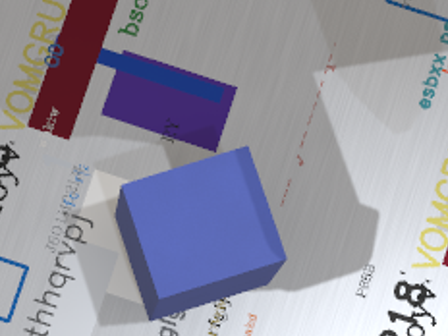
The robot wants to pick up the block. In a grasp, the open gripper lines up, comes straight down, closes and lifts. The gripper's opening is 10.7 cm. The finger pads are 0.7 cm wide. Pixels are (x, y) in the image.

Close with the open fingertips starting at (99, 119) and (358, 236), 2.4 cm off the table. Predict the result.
It slips out of the fingers as they lift.
